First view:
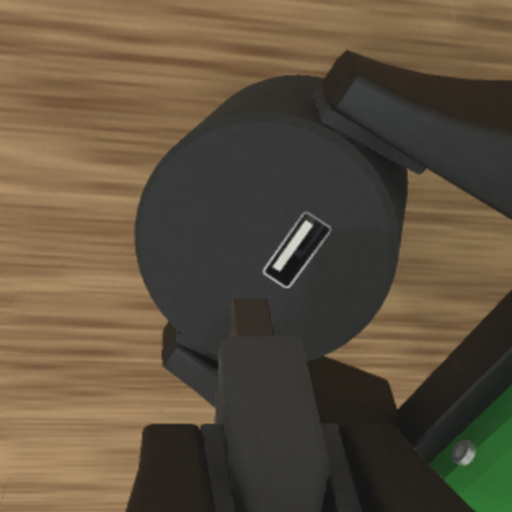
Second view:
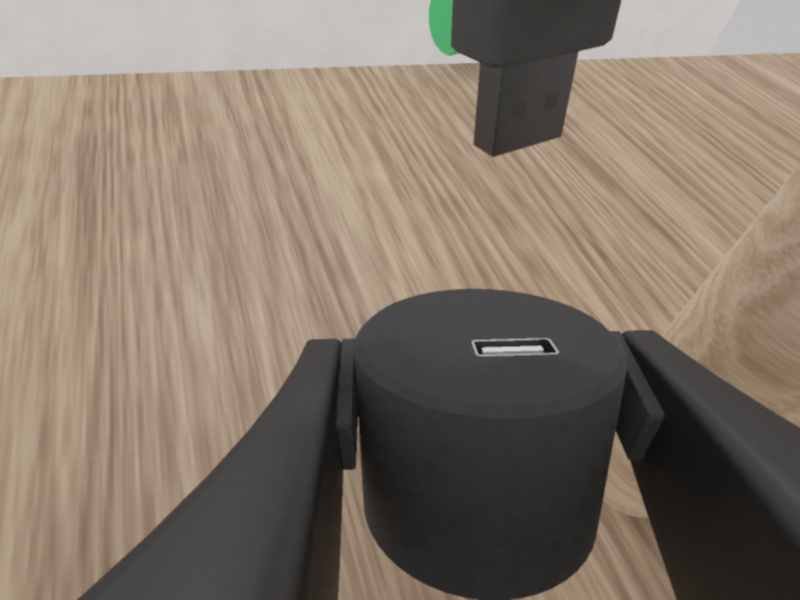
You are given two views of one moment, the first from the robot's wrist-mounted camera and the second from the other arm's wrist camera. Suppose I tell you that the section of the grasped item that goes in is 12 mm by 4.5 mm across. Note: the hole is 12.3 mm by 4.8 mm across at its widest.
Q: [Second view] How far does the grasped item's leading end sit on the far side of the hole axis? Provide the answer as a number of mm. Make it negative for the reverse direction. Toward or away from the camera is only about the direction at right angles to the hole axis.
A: +0.8
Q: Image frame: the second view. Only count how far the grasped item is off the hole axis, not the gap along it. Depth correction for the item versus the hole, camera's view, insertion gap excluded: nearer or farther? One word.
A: nearer
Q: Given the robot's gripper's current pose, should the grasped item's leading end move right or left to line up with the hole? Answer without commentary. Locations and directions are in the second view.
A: right
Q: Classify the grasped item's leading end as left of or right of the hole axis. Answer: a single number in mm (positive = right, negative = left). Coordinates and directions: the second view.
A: -1.7
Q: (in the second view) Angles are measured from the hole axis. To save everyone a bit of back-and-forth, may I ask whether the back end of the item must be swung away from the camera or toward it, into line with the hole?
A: Away
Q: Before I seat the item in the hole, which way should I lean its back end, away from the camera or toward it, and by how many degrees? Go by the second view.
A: Away from the camera, by 19.2 degrees.
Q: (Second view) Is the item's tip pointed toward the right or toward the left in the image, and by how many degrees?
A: Toward the left, 4.2°
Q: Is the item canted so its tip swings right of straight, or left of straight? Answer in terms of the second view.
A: Left
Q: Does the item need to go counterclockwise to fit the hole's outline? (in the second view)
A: No
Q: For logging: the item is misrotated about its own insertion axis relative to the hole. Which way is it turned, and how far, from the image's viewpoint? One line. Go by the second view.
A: counterclockwise 27.2 degrees
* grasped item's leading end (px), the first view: (246, 335)
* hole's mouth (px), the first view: (296, 251)
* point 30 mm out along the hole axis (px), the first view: (261, 328)
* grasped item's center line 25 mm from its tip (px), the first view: (265, 471)
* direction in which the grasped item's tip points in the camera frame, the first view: [0.04, -0.65, 0.76]
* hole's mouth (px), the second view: (514, 347)
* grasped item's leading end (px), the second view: (517, 141)
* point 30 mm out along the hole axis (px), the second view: (529, 150)
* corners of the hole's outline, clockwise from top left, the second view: (473, 341), (548, 339), (557, 353), (478, 355)
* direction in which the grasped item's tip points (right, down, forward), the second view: [0.02, 0.74, 0.67]
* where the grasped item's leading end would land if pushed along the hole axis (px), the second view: (503, 343)
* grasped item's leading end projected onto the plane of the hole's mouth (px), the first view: (284, 253)
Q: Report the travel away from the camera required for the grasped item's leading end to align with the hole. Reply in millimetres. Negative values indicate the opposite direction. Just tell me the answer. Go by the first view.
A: -1.2
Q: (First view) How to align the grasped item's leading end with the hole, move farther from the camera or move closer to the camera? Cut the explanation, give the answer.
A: closer
